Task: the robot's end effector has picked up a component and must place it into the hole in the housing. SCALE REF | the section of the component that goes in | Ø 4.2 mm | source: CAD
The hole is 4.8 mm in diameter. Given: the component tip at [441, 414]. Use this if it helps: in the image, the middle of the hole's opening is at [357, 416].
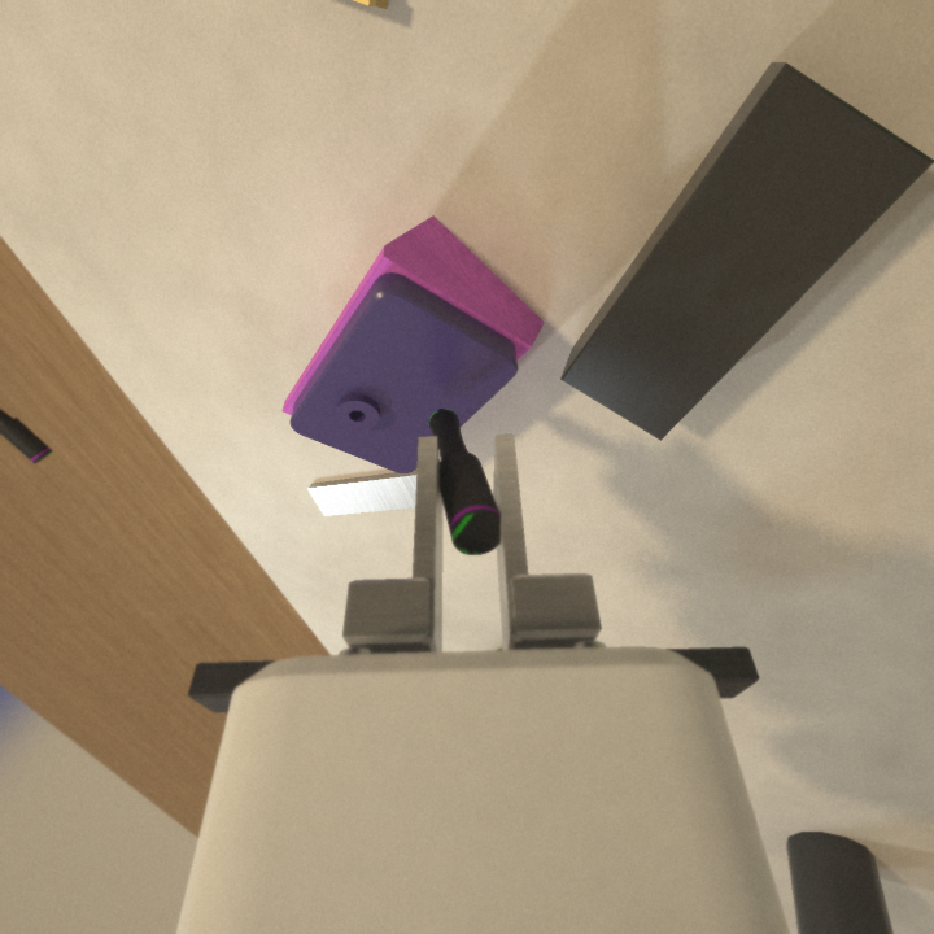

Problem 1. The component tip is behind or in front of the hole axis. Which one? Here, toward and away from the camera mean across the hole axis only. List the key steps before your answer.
Tip at [441, 414], hole at [357, 416]
Gap along the axis ≈ 3.5 mm
Pushed straight in, it lands at [441, 405]
Its miss has a component of 17.3 px toward the viewer
Scale that way ≈ 2.41 px/mm
Offset = 17.3 / 2.41 = 7.2 mm
=> in front

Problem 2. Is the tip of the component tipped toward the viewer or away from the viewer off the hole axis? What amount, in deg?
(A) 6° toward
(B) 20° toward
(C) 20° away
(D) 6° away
C

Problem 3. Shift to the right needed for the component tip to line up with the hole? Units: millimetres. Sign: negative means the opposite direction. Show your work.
Tip at [441, 414], hole at [357, 416]
Gap along the axis ≈ 3.5 mm
Pushed straight in, it lands at [441, 405]
Its miss has a component of 83.5 px to the right
Scale that way ≈ 3.51 px/mm
Offset = 83.5 / 3.51 = 23.8 mm
=> -23.8

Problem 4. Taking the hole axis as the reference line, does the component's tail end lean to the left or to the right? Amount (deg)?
6° right

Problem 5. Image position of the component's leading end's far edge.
[441, 421]

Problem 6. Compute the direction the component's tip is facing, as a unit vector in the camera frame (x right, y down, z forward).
[-0.18, -0.53, 0.83]

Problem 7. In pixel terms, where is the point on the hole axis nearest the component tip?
[356, 425]
